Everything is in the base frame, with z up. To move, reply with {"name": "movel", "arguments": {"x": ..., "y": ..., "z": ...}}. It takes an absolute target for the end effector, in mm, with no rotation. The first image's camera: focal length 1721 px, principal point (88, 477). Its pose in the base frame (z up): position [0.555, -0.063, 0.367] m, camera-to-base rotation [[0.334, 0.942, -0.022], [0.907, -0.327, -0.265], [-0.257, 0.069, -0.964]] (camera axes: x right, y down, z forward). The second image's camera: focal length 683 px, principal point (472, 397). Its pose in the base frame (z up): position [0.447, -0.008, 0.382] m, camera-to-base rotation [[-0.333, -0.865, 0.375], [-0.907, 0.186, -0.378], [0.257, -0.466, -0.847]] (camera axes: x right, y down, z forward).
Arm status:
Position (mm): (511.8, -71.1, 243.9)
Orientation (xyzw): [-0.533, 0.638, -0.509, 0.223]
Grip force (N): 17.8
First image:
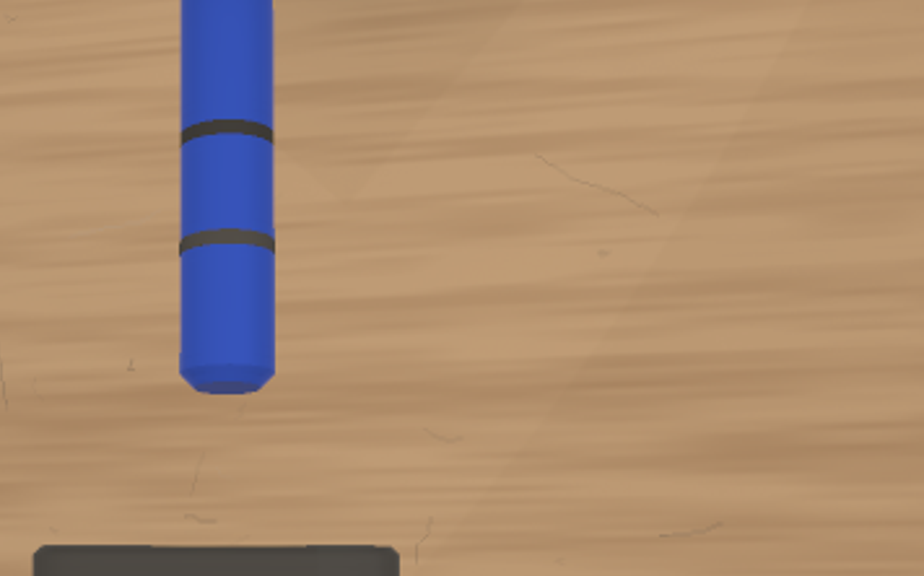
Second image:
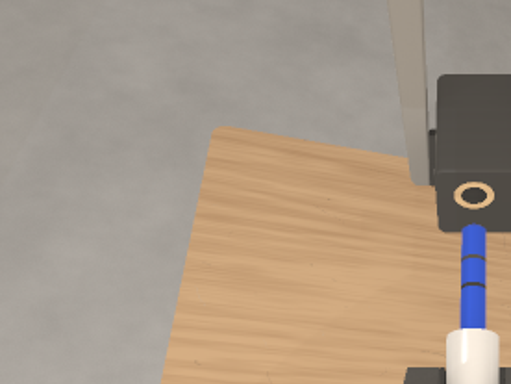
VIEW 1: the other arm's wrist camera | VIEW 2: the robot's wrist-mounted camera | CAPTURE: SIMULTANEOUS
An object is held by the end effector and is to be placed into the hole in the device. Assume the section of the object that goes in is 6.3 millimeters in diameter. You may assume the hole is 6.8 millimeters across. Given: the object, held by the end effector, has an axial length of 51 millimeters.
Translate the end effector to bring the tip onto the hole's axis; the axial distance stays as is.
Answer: {"name": "movel", "arguments": {"x": 511.8, "y": -71.1, "z": 243.8}}

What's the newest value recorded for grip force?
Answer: 17.8 N
